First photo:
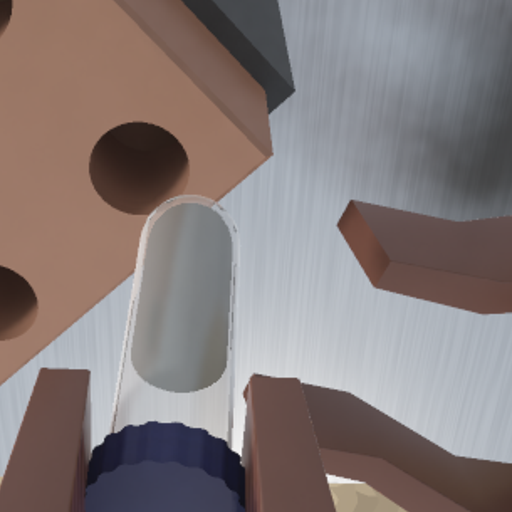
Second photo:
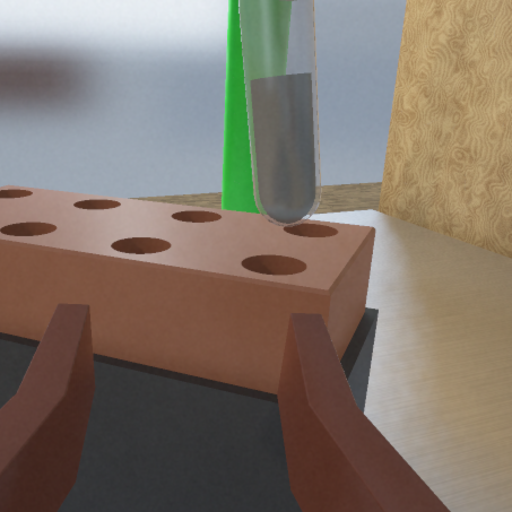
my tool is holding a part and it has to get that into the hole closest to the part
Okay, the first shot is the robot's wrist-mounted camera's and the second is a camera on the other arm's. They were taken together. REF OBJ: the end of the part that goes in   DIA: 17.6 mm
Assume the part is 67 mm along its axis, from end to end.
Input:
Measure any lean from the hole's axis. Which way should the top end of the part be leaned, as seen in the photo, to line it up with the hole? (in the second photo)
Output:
Right

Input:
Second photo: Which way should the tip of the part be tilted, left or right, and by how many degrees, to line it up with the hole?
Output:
Left, 8 degrees

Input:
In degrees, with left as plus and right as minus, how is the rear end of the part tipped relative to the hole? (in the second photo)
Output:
+8°

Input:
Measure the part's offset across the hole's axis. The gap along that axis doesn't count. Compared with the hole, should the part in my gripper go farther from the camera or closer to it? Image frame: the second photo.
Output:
It should go farther from the camera.

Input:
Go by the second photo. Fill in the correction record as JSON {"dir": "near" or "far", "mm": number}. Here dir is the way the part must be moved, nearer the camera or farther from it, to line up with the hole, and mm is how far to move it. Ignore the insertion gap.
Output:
{"dir": "far", "mm": 10.1}

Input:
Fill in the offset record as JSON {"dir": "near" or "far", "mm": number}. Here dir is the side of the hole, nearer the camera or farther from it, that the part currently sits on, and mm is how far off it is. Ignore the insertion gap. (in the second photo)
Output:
{"dir": "near", "mm": 10.1}

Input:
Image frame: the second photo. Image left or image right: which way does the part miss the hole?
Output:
Image right
